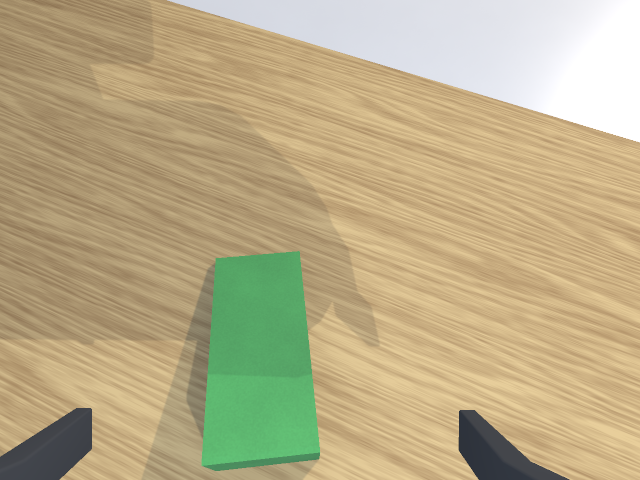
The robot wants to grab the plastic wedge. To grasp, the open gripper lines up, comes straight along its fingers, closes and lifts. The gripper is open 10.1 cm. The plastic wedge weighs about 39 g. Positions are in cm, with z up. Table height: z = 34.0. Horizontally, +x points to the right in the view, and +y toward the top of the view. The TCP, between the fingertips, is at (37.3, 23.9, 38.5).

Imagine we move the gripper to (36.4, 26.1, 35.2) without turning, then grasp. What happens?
It's held firmly, and lifts cleanly.

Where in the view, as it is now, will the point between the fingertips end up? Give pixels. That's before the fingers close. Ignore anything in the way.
(261, 377)

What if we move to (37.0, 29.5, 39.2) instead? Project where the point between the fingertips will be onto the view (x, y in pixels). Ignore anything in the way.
(275, 240)

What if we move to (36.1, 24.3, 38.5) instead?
(235, 414)

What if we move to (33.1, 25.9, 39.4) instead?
(129, 349)

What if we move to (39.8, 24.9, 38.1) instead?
(366, 395)

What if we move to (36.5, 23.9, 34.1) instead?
(263, 447)

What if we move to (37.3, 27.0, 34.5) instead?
(286, 358)
